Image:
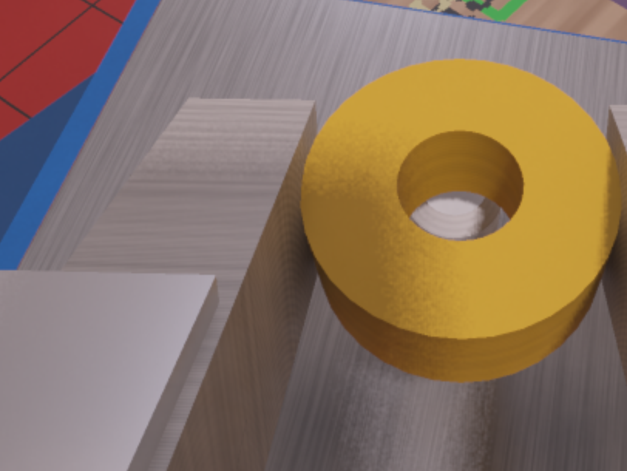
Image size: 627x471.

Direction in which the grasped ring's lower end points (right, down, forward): [0.02, 0.58, 0.81]
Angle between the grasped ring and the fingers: 60°
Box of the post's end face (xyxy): [421, 158, 486, 215]
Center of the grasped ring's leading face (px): [459, 240]
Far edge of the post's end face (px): [456, 158]
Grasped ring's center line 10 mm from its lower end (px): [460, 194]
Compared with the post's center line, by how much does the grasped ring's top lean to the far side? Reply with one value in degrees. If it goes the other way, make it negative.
-1
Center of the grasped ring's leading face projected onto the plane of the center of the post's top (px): [457, 261]
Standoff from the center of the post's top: 5.0 mm
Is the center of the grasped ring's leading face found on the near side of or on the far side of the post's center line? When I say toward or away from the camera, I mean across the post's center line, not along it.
Near side
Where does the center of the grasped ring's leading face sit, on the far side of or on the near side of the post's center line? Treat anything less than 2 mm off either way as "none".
Near side
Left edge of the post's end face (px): [421, 183]
